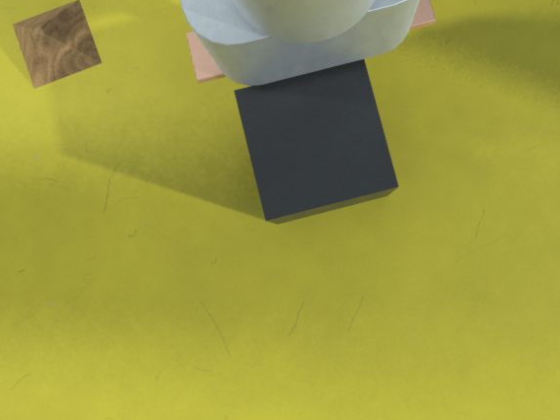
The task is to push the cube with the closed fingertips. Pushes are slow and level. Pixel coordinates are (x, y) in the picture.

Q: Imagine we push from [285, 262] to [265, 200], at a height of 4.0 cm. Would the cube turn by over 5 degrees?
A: Yes
